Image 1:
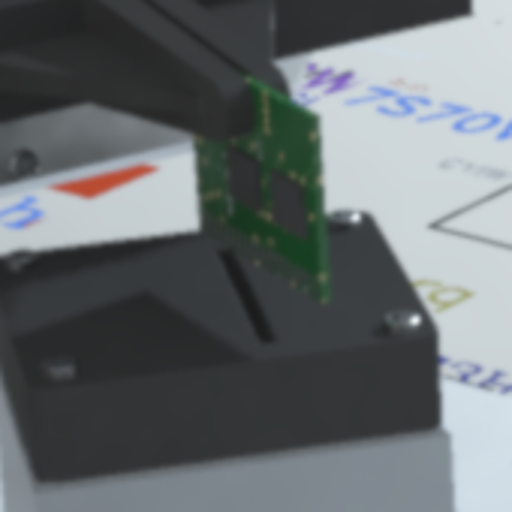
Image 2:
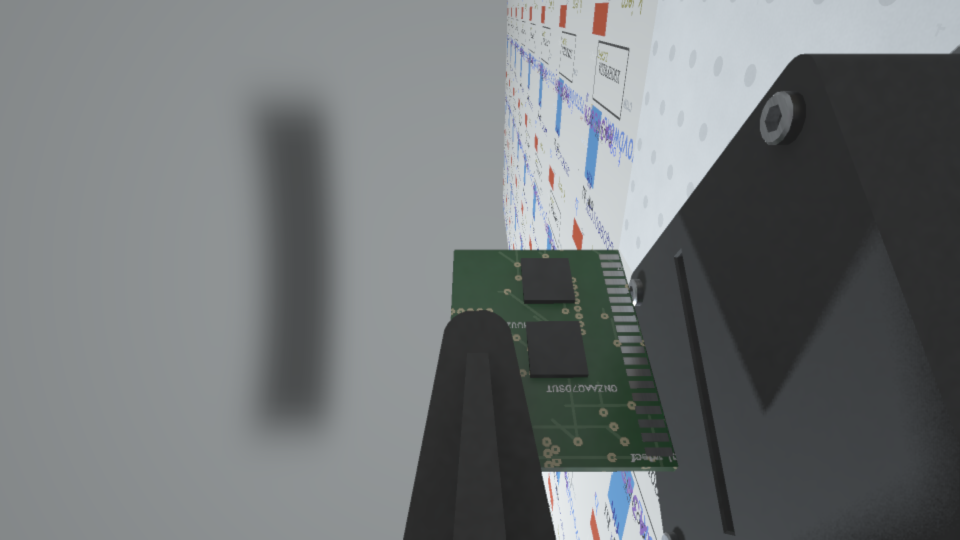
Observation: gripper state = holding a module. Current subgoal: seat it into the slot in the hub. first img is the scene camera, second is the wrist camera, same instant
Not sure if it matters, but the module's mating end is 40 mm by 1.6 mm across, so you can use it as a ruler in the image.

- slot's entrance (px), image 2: (700, 377)
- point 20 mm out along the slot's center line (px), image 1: (237, 177)
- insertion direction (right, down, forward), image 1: [0.01, 0.94, 0.33]
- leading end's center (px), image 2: (642, 341)
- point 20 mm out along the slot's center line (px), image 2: (567, 377)
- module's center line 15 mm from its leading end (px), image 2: (548, 342)
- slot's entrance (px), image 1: (245, 294)
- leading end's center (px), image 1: (263, 264)
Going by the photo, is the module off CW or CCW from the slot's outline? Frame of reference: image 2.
It's off 19° CCW.
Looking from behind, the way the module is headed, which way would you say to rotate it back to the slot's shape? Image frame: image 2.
Clockwise.
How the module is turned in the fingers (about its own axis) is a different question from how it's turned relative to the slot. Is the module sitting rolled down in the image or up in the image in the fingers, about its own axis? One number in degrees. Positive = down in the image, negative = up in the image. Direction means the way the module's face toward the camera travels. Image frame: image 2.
0
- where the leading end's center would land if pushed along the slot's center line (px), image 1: (266, 306)
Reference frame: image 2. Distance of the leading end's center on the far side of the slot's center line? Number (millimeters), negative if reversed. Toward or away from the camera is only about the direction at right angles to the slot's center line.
3.6
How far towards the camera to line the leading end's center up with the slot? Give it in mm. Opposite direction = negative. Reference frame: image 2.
3.6
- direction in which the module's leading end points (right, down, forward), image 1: [0.01, 0.94, 0.33]
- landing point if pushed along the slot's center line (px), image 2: (687, 341)
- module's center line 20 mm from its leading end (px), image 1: (255, 146)
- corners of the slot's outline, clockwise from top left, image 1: (215, 250), (231, 248), (276, 341), (259, 343)
